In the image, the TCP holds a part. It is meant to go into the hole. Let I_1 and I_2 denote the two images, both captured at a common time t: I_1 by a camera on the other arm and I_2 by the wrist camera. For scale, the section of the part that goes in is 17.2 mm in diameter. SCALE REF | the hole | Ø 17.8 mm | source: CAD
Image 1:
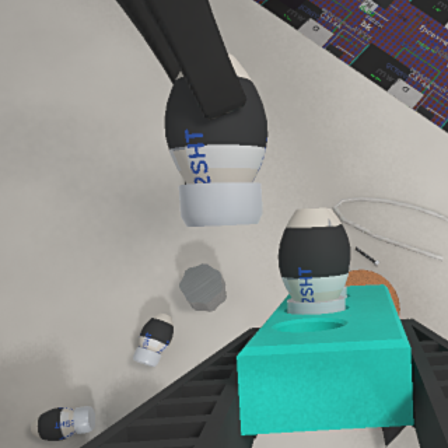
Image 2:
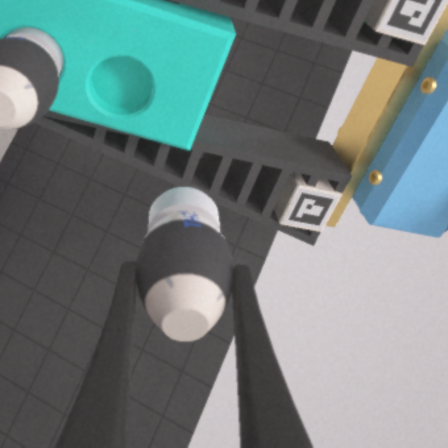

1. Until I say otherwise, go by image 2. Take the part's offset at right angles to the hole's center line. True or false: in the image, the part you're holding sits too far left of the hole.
False
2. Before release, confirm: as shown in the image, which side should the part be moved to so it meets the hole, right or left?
Left
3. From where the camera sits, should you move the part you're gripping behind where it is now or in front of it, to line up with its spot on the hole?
In front
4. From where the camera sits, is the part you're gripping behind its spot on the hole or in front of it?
Behind
